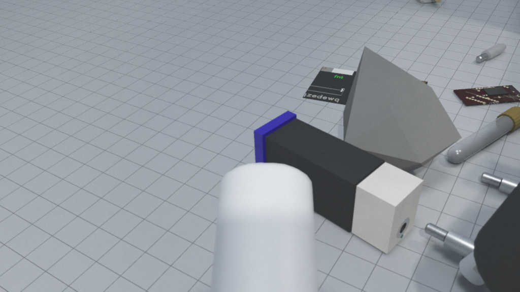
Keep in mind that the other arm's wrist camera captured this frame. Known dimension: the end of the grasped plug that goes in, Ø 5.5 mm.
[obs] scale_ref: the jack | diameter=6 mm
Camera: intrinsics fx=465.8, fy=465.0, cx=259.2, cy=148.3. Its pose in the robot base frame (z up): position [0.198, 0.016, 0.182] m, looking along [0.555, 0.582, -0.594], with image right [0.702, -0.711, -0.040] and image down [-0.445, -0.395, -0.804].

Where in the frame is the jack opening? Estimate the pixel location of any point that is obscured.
[403, 227]
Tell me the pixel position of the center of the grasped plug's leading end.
[426, 227]
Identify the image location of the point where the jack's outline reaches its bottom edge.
[400, 233]
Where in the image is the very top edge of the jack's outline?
[406, 222]
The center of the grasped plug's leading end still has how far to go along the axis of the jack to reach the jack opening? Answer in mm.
8.3 mm
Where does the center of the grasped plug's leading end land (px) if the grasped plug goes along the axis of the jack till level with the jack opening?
[411, 218]
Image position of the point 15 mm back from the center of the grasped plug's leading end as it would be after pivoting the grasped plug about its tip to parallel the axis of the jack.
[455, 242]
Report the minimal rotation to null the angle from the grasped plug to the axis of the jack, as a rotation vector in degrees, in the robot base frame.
[2, 0, -1]
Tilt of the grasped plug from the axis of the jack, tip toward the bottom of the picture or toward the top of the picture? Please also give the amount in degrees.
2° down
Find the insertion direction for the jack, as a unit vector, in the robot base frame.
[0.00, 1.00, 0.00]
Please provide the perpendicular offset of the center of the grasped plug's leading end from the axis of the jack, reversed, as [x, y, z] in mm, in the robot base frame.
[-7.5, 0.0, -0.8]
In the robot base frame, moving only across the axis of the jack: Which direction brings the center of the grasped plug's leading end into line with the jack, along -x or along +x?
-x
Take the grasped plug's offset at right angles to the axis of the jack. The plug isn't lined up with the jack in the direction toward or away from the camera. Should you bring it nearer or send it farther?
Nearer
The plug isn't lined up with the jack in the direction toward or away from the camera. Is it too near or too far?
Too far
